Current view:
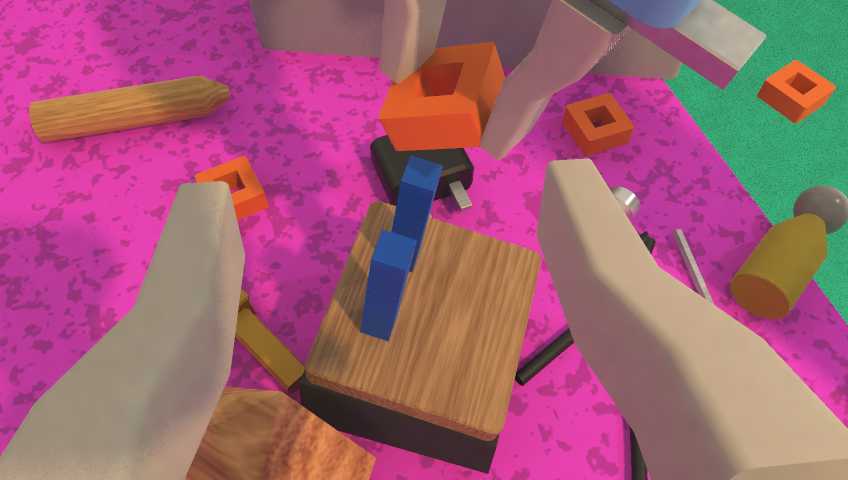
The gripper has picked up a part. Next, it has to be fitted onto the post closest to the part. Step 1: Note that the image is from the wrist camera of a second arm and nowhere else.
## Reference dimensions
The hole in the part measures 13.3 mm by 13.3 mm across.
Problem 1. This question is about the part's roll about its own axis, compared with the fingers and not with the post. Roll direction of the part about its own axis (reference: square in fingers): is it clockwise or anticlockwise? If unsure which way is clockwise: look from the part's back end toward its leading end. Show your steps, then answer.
Across its leading end, its midline runs from (407, 117) to (497, 110)
Square in the fingers, that would run from (417, 101) to (486, 128)
So it's rolled about 28° anticlockwise
Answer: anticlockwise
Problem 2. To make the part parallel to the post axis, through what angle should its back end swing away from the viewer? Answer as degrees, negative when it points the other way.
-3
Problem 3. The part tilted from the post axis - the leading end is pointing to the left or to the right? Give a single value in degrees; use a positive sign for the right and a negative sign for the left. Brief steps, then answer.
Leading end at (450, 114)
10 mm back along its center line: (440, 88)
If it were straight, that would be at (457, 90)
The difference has a component of 16.8 px to the left
At about 3.55 px/mm, that's 16.8 / 3.55 = 4.7 mm
Its back end leans asin(4.7 / 10) = 28° that way, so its leading end points to the right
Answer: 28
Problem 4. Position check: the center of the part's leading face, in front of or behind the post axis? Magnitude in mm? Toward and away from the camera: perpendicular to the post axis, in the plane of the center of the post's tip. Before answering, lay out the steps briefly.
Leading end at (450, 114), post at (422, 173)
Gap along the axis ≈ 31.5 mm
Pushed straight on, it lands at (434, 176)
Its miss has a component of 0.5 px toward the viewer
Scale that way ≈ 2.41 px/mm
Offset = 0.5 / 2.41 = 0.2 mm
Answer: in front, 0.2 mm
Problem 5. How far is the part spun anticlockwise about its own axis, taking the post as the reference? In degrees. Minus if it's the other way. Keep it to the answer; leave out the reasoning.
1
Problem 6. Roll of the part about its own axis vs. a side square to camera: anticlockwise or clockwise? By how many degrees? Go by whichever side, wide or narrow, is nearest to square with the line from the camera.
clockwise, 29°
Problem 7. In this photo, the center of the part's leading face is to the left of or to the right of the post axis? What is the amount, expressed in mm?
right, 4.3 mm
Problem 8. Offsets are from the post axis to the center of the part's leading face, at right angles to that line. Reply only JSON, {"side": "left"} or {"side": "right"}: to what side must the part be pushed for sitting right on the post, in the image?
{"side": "left"}
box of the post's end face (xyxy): [401, 155, 442, 191]
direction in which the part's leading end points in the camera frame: [0.33, 0.59, 0.73]
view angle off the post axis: 37°
